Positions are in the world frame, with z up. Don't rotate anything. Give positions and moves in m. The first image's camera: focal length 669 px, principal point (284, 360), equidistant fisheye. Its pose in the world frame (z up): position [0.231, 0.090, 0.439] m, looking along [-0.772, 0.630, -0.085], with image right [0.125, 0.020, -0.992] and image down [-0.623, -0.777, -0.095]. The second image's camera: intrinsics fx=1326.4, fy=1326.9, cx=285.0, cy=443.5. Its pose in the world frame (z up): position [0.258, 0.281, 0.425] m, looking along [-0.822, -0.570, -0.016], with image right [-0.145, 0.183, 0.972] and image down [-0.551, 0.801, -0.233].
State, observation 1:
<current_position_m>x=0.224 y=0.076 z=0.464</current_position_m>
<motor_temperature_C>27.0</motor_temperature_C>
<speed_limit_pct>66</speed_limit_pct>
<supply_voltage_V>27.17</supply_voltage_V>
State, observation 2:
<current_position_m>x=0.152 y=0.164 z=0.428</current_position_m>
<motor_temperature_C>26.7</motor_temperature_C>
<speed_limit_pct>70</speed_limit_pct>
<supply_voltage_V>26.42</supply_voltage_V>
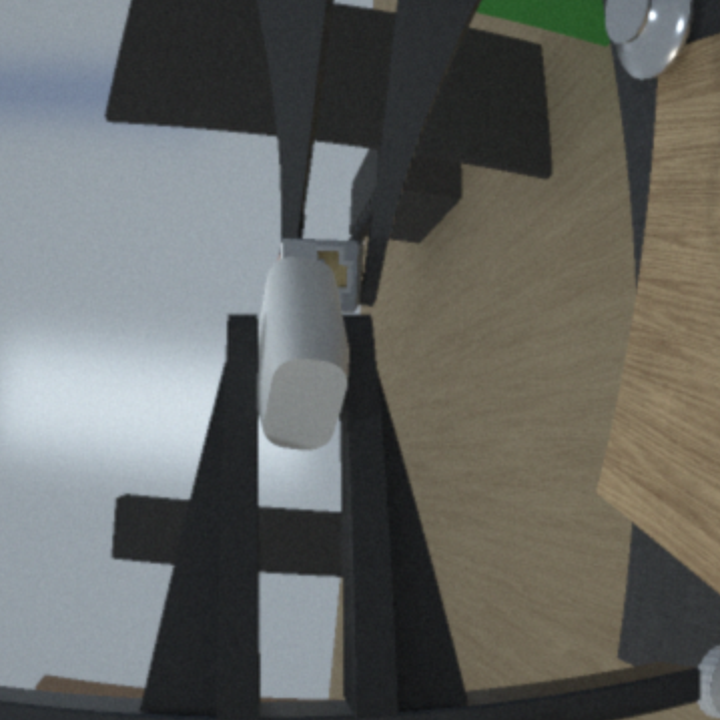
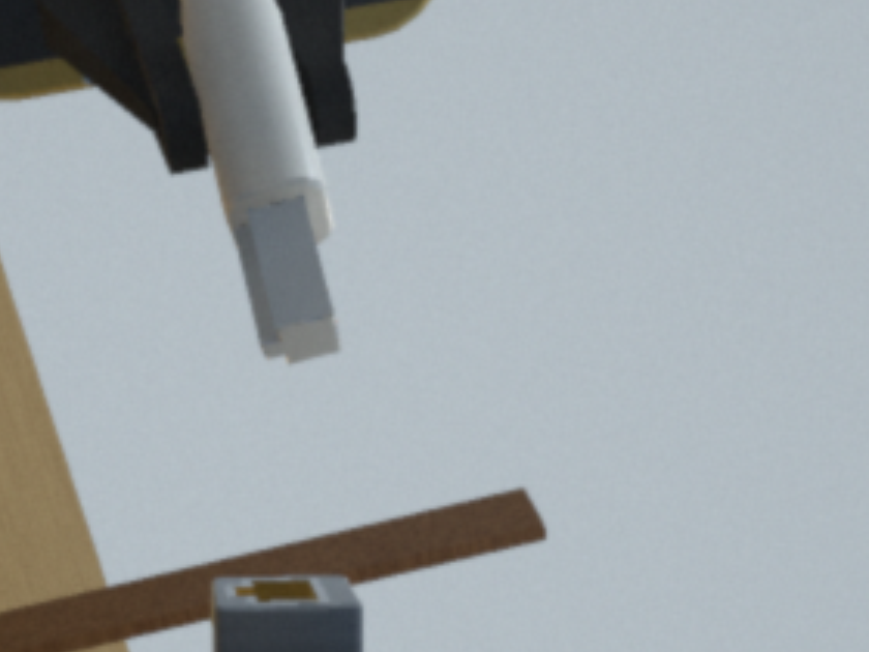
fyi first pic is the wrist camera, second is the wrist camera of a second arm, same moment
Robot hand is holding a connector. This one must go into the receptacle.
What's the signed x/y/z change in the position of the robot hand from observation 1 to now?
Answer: x=-0.072 y=0.088 z=-0.036
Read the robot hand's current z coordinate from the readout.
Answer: 0.428
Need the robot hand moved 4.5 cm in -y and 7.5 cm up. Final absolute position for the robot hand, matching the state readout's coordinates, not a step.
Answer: x=0.152 y=0.119 z=0.503
